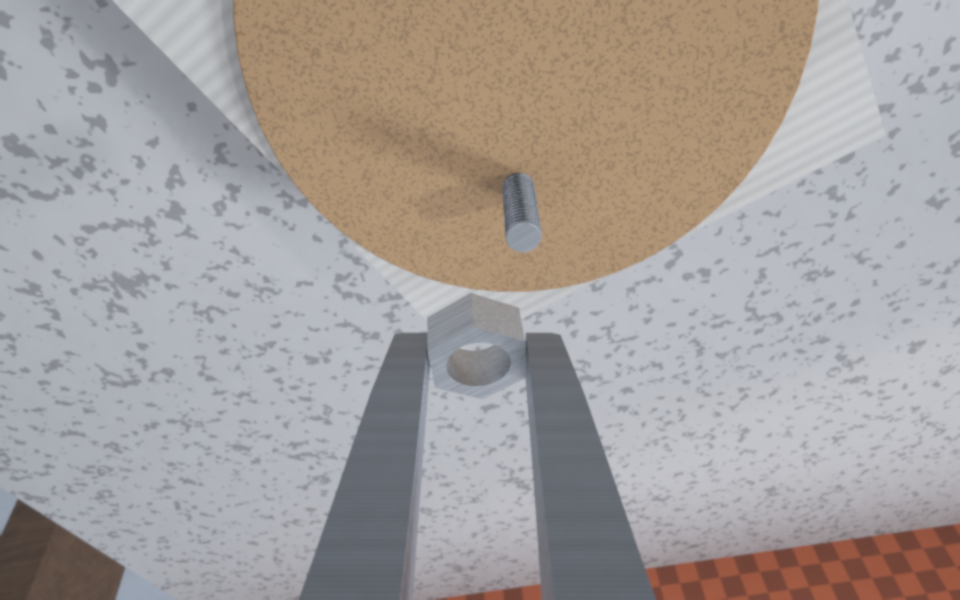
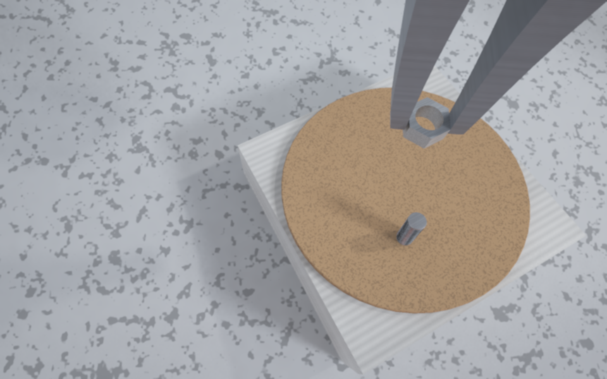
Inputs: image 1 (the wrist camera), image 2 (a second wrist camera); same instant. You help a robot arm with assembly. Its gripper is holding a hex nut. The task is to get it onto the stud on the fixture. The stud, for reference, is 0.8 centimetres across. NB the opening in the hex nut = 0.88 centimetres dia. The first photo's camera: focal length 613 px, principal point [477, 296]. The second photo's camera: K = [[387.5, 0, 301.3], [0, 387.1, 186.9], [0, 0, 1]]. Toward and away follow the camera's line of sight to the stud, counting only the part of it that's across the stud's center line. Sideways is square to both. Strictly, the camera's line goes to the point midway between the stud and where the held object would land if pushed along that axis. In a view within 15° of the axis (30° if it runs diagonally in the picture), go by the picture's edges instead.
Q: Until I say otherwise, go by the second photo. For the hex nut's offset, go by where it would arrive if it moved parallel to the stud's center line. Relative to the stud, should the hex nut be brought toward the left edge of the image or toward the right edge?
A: It should be brought toward the right edge.

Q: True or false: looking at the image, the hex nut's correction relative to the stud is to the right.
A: True

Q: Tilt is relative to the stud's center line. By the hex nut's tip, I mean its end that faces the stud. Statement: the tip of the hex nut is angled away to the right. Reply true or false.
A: false

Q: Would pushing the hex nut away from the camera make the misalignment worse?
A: Yes
